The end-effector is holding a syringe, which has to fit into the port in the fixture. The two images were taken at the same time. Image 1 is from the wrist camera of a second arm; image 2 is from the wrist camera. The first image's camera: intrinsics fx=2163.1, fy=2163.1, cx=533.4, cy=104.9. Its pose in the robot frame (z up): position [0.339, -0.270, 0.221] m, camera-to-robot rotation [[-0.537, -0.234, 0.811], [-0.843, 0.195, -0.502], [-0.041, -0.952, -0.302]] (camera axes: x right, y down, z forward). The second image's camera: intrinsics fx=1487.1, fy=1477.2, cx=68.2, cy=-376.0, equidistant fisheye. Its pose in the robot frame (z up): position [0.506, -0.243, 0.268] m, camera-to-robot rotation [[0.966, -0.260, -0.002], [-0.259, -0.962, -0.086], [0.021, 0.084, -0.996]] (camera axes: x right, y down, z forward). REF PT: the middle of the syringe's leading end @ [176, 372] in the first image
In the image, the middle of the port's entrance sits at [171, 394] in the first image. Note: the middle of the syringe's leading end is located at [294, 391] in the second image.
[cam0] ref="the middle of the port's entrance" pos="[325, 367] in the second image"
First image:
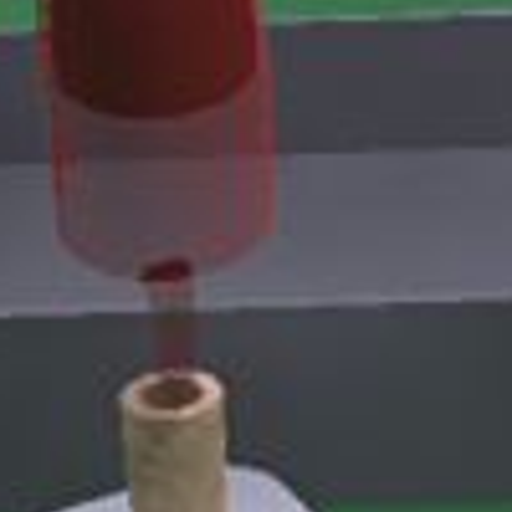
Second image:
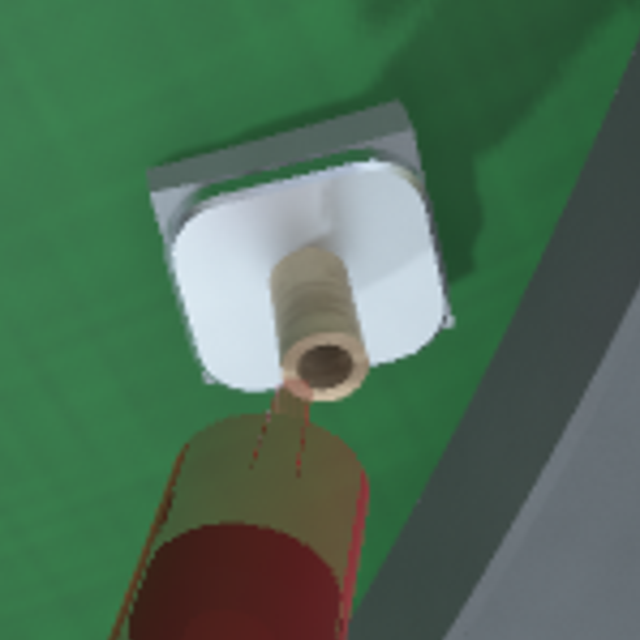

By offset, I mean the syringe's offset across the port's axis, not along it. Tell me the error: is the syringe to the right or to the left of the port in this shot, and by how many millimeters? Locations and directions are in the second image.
To the left, 3.5 millimeters
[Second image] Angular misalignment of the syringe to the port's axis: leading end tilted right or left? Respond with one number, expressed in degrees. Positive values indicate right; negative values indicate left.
12
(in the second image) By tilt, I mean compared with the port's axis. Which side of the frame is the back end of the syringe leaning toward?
Left
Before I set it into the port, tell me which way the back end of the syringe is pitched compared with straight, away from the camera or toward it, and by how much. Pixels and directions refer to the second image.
Toward the camera by 4°
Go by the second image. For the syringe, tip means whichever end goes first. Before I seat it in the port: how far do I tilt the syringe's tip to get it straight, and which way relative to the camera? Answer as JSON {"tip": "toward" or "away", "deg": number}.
{"tip": "toward", "deg": 4}
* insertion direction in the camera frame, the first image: [0.00, 0.93, 0.36]
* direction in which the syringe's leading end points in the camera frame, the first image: [-0.04, 0.84, 0.55]
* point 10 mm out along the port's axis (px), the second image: [335, 422]
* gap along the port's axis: 4.0 mm
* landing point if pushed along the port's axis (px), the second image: [291, 369]
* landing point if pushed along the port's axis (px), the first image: [179, 411]
